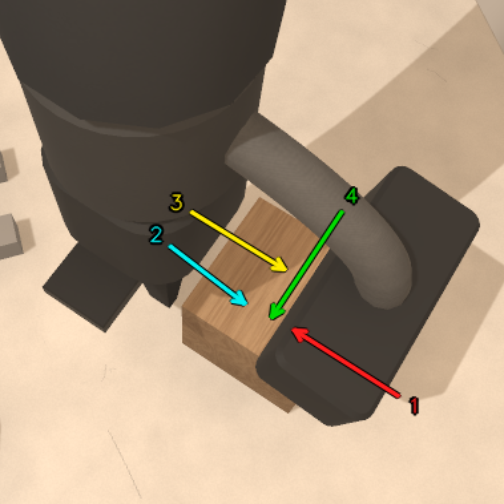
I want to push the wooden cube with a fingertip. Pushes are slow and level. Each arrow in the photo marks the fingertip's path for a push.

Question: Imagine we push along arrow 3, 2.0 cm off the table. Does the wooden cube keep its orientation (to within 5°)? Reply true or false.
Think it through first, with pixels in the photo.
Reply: The push goes from [191, 212] to [284, 269].
In the photo, it goes mostly right.
The center of mass is at [274, 309]. Projected to the push's height, it's at [272, 314].
The push's line passes above the center of mass.
Pushing right, above the center of mass, turns it clockwise.
Answer: false
